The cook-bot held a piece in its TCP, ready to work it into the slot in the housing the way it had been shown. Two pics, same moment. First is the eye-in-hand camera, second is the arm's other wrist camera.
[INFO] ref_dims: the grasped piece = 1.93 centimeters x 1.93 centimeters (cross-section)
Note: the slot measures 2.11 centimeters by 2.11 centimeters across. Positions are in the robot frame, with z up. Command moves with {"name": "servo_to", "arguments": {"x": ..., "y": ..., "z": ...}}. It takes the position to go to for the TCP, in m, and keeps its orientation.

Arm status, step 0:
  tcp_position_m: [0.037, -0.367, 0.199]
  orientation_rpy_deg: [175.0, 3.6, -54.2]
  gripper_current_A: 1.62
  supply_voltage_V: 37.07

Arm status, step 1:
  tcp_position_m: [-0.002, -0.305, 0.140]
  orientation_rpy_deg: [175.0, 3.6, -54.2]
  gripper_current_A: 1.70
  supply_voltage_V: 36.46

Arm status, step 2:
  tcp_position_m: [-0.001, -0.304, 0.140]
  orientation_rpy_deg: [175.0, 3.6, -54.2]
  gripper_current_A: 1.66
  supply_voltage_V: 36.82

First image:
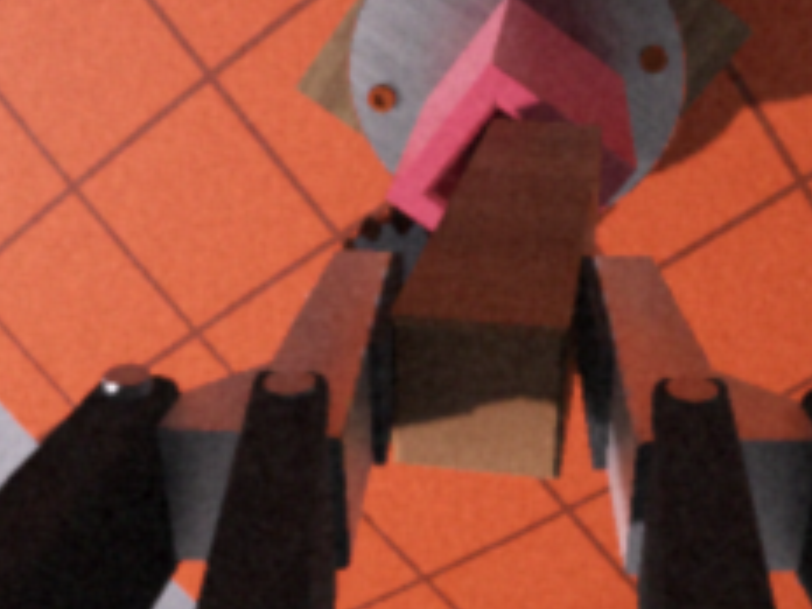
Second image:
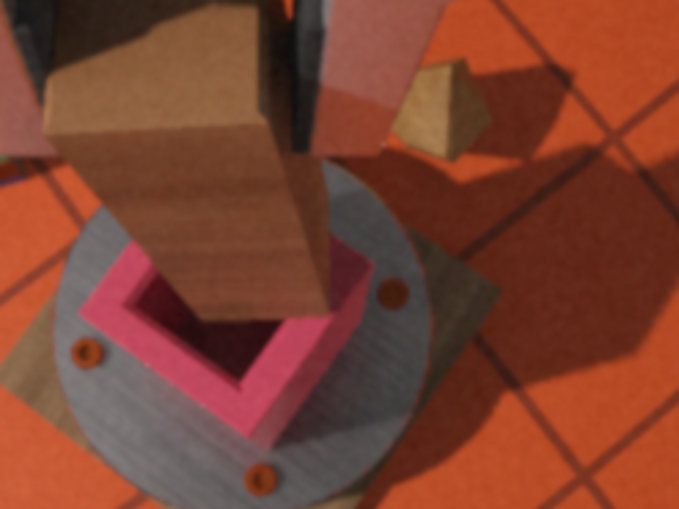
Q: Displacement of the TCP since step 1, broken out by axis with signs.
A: [0.001, 0.001, 0.000]
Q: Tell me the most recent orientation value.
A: [175.0, 3.6, -54.2]
